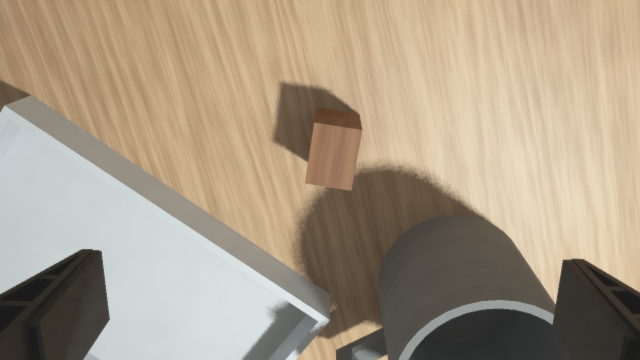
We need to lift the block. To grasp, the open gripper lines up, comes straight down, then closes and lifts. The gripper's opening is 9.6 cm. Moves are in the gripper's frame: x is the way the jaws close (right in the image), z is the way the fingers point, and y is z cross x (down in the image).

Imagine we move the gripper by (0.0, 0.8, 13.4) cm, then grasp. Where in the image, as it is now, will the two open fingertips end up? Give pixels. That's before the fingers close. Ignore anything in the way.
(221, 149) and (442, 153)

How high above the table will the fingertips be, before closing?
2.8 cm

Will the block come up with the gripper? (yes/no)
yes
